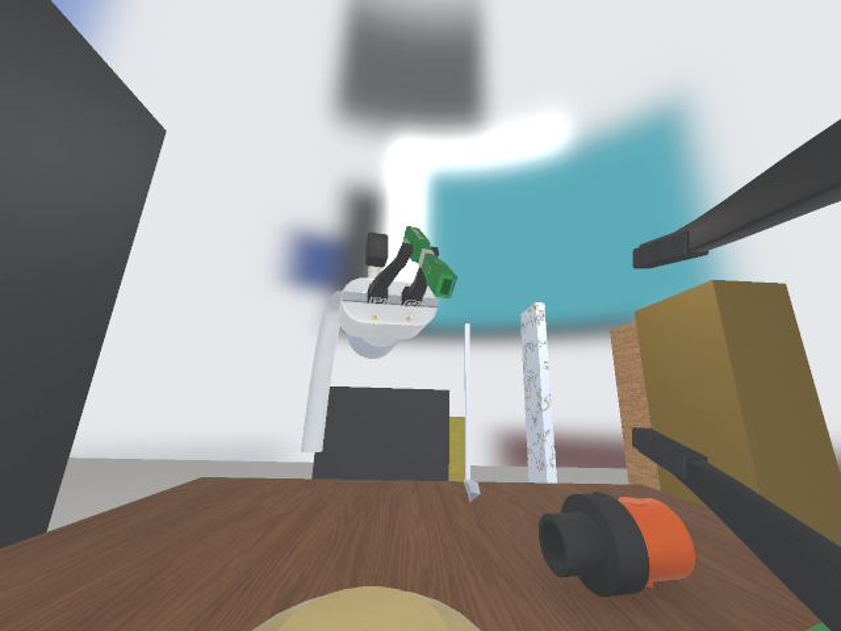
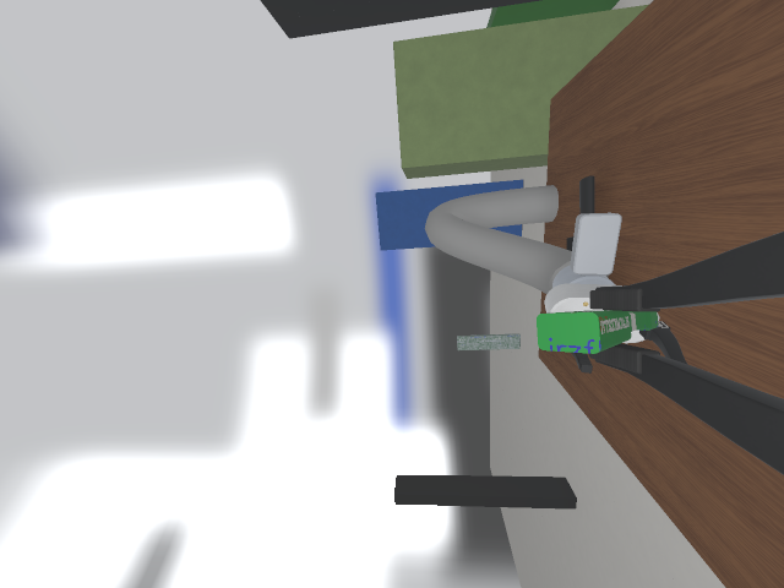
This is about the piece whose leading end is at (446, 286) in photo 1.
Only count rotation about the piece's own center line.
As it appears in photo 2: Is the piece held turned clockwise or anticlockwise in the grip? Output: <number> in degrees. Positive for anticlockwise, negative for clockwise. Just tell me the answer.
4
